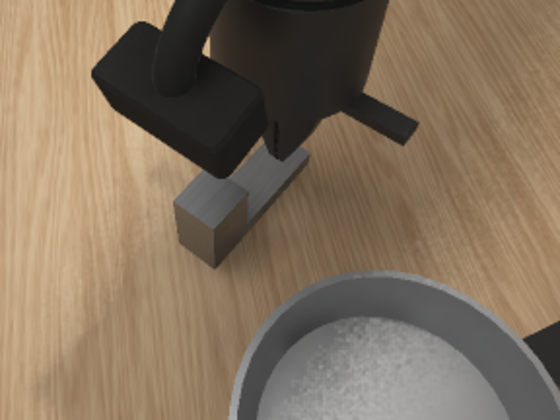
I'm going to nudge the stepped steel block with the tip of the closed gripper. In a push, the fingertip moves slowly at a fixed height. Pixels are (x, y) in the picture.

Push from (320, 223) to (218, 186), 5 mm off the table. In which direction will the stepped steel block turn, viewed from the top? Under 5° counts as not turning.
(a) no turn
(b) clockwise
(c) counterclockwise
c
